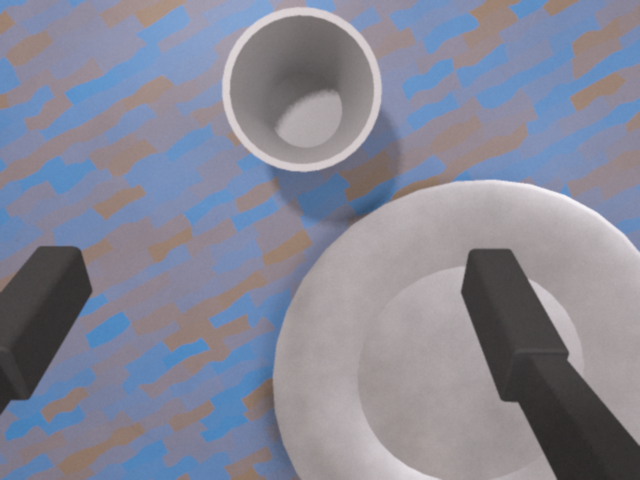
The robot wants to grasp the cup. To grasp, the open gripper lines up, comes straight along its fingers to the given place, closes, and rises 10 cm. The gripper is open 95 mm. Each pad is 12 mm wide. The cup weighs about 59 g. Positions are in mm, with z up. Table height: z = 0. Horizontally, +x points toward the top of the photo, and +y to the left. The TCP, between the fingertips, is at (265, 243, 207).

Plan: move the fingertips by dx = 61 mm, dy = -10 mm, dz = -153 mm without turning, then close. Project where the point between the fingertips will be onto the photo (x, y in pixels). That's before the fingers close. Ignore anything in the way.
(315, 101)

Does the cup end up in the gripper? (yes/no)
yes
